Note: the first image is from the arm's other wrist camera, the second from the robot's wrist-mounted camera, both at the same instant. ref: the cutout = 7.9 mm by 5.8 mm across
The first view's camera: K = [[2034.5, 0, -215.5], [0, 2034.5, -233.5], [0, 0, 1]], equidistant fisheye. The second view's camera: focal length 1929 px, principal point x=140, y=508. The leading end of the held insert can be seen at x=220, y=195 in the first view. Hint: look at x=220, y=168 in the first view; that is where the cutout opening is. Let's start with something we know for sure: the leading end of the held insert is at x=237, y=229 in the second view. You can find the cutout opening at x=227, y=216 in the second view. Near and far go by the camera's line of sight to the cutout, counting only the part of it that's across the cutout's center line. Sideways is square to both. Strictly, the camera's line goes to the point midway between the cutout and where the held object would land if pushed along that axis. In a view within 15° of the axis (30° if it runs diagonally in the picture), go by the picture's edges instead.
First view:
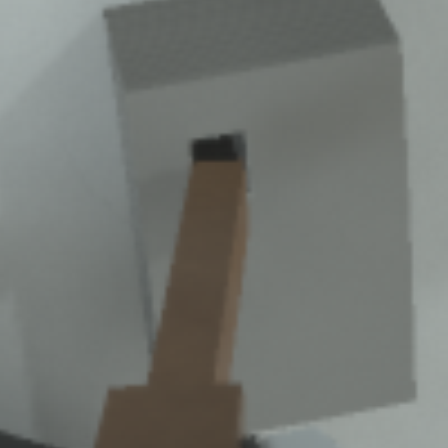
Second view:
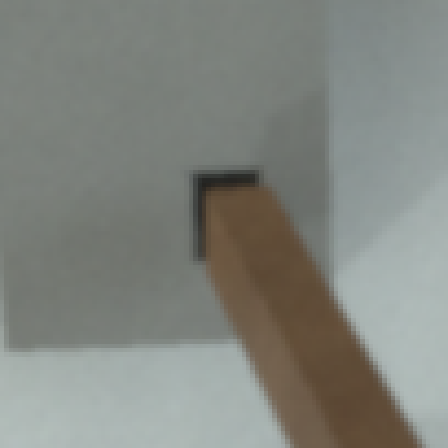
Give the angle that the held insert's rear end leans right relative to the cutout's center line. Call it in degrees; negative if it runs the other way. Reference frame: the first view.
-9.8
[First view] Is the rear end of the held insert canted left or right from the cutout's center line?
left
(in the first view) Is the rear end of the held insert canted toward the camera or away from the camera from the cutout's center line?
toward
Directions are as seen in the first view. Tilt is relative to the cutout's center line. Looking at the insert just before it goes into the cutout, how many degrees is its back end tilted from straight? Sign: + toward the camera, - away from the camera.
+15.1°
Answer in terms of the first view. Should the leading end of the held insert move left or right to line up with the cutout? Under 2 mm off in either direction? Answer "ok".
ok
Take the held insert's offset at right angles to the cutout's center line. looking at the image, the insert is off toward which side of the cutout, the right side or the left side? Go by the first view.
the left side
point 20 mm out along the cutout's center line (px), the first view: x=255, y=280
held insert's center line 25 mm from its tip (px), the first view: x=203, y=299
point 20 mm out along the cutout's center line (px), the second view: x=227, y=273
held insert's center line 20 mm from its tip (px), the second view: x=297, y=341
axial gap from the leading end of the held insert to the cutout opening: 4.8 mm
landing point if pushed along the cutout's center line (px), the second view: x=237, y=216
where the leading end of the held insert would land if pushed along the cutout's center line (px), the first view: x=212, y=169
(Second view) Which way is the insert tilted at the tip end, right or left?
Left
